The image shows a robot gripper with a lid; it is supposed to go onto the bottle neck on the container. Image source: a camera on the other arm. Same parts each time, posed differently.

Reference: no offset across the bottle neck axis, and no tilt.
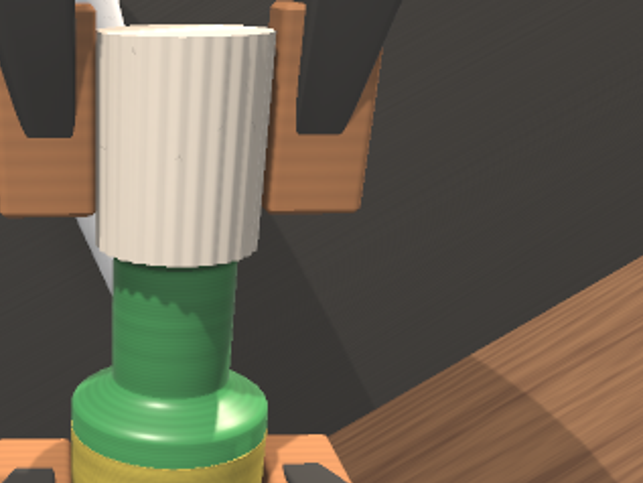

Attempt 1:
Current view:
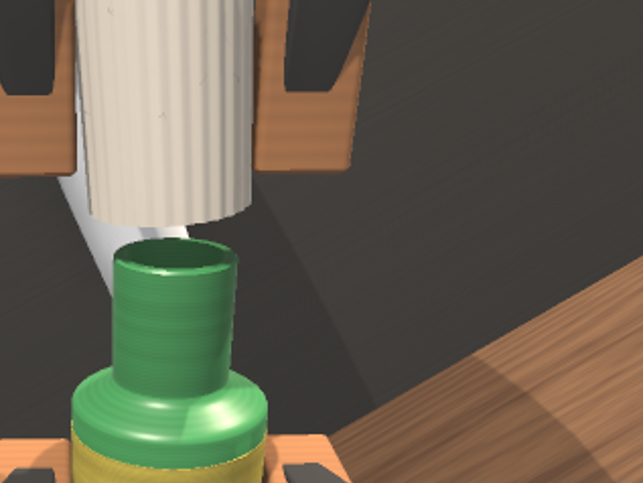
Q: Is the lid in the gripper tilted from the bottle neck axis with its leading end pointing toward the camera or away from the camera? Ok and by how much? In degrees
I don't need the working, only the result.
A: away, 1°

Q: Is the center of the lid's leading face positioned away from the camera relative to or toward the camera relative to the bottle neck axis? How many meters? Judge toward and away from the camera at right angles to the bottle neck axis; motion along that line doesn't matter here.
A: away, 0.002 m

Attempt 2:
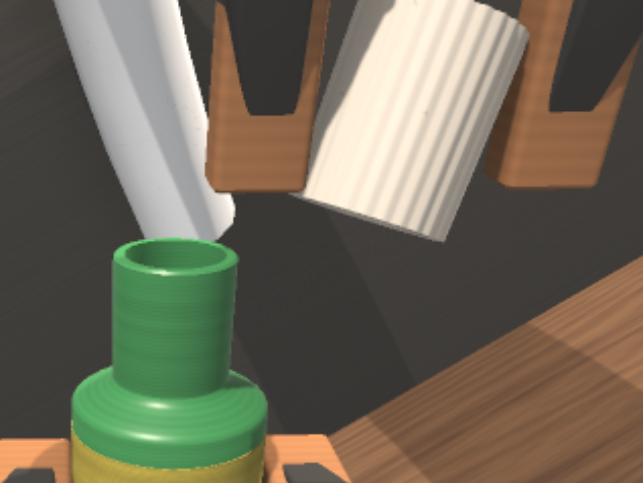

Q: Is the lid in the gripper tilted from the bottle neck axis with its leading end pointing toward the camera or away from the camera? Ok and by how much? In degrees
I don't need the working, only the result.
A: toward, 14°

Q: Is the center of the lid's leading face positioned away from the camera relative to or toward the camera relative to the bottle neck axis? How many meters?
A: away, 0.007 m
